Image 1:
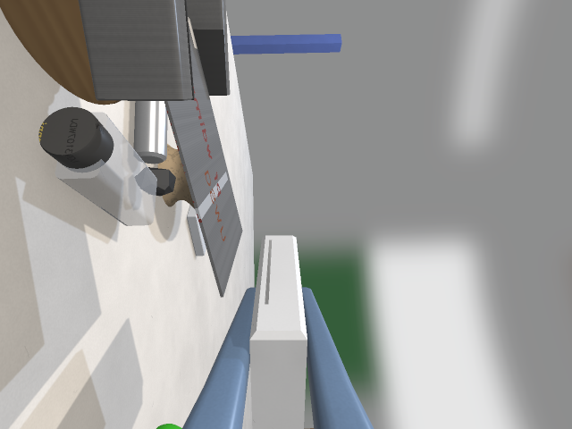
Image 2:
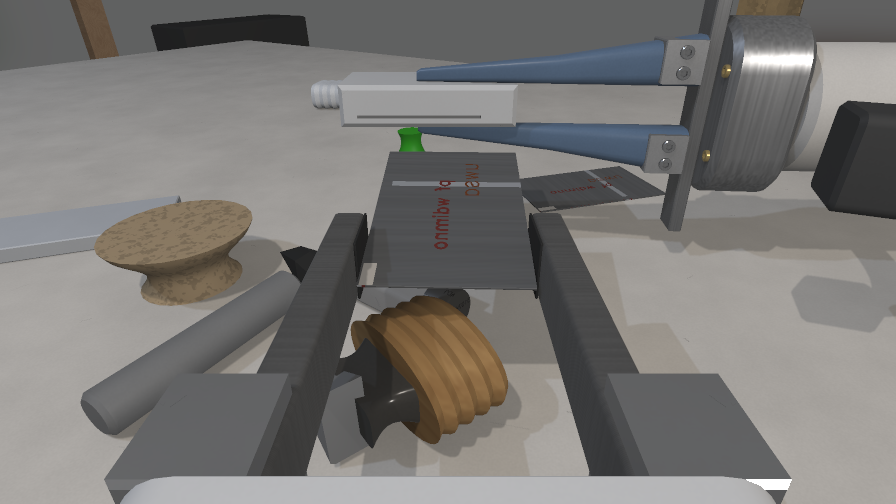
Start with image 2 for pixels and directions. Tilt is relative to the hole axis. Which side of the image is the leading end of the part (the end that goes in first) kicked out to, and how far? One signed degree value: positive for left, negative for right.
-2°

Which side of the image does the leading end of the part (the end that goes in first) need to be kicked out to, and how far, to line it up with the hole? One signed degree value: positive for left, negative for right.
2°

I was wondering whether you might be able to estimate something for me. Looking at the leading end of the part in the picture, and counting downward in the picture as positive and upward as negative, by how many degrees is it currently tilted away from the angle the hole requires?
-11°

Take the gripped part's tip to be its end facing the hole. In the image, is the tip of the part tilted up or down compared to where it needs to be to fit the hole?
up

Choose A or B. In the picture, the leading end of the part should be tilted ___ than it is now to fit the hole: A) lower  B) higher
A

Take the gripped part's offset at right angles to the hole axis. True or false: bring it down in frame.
False

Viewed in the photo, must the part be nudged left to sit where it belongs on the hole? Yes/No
Yes

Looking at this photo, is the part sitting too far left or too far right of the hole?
It's sitting too far right.
